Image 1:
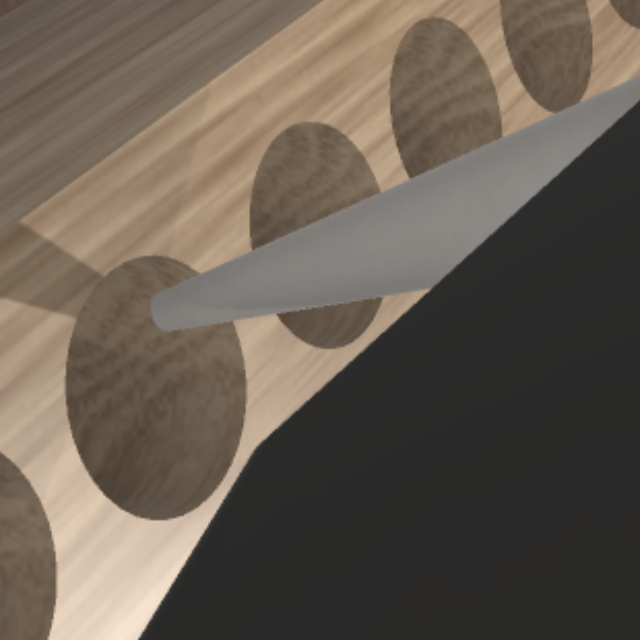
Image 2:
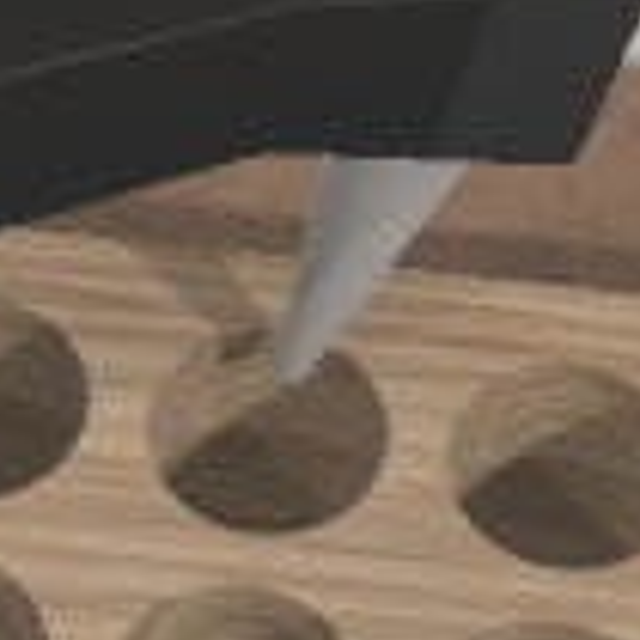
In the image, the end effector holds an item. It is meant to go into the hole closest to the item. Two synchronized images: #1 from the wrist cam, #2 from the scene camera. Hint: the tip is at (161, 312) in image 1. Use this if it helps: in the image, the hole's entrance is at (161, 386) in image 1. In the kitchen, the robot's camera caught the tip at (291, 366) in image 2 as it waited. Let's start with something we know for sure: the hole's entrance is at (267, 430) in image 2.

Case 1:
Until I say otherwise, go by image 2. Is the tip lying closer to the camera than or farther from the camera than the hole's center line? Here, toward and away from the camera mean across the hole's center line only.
farther

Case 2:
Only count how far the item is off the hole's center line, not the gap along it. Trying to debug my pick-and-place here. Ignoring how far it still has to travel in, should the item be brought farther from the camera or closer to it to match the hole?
Closer

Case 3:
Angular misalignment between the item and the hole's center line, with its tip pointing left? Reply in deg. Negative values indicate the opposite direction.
13

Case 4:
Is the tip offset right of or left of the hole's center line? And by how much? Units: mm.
right, 1.3 mm

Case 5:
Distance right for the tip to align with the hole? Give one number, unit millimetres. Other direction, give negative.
-1.3

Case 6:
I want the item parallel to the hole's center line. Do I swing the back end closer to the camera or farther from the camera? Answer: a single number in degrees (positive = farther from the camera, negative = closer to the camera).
-3

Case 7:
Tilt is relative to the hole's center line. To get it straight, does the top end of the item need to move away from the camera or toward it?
Toward
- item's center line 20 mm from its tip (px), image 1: (468, 220)
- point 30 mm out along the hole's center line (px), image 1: (600, 330)
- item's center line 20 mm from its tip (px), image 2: (376, 187)
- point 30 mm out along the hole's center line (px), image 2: (285, 162)
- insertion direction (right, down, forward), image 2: [0.03, 0.53, 0.85]
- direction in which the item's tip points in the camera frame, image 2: [-0.20, 0.54, 0.82]
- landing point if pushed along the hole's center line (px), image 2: (290, 377)
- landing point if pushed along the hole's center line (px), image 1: (143, 315)

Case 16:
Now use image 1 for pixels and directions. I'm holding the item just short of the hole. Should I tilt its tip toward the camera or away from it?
Away from the camera.

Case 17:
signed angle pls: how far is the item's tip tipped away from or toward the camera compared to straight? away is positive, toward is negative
-10°

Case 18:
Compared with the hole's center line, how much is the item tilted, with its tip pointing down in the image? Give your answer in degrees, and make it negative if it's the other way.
9
